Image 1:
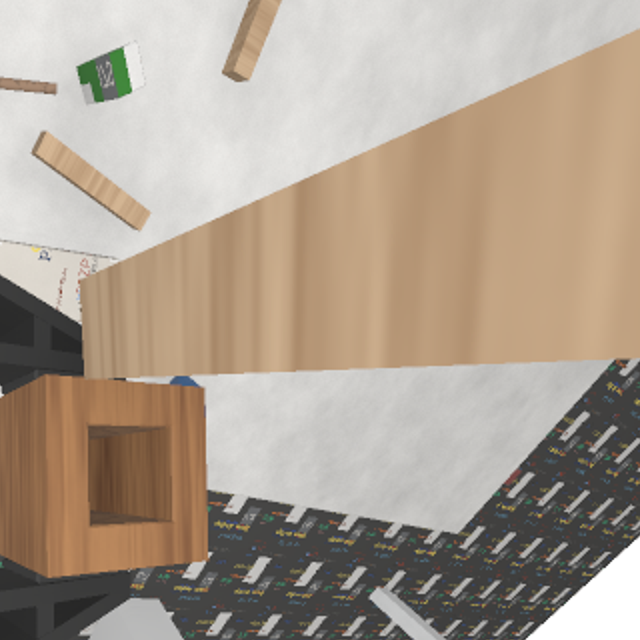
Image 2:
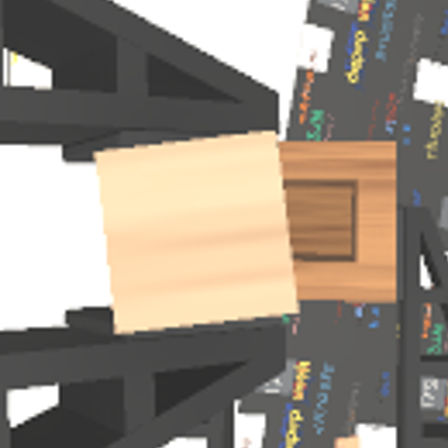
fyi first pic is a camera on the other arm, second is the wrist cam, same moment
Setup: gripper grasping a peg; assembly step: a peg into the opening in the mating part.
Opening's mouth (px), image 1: [133, 474]
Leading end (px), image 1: [123, 329]
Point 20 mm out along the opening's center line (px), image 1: [233, 473]
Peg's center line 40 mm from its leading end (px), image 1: [438, 264]
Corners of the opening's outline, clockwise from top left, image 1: [89, 424], [171, 427], [173, 520], [90, 525]
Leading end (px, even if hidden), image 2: [194, 232]
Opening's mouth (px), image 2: [314, 220]
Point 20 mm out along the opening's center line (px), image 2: [311, 219]
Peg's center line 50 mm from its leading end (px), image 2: [195, 232]
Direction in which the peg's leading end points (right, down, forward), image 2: [0.03, 0.03, 1.00]
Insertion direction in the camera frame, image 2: [0.19, 0.02, 0.98]
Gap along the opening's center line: 1.8 mm
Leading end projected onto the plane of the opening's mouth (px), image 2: [196, 232]
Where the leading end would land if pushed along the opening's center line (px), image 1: [116, 333]

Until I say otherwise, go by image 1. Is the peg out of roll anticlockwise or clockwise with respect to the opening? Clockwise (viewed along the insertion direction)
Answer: Anticlockwise

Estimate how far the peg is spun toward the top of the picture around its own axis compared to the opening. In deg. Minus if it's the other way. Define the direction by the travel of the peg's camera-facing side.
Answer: -8

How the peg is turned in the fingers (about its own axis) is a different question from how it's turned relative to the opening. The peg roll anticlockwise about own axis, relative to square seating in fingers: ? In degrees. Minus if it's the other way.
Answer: 5

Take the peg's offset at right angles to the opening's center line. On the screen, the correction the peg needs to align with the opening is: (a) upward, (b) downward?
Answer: (b) downward
